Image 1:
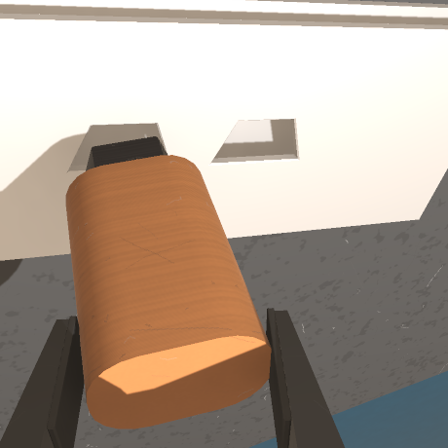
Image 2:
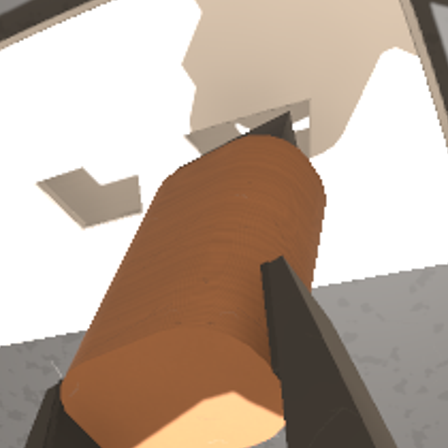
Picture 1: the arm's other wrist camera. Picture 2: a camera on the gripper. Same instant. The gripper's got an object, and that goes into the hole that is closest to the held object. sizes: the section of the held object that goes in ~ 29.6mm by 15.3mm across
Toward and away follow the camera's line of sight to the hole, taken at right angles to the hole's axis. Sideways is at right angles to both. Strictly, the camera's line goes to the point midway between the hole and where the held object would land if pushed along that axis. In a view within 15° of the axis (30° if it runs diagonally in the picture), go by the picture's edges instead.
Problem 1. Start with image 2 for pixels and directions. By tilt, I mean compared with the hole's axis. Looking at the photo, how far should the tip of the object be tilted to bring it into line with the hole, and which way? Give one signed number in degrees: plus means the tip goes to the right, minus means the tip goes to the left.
3.5°
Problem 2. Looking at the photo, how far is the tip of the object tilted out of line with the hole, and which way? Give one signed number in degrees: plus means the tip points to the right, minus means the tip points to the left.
-3.5°
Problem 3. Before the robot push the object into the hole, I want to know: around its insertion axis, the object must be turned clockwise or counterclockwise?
Clockwise
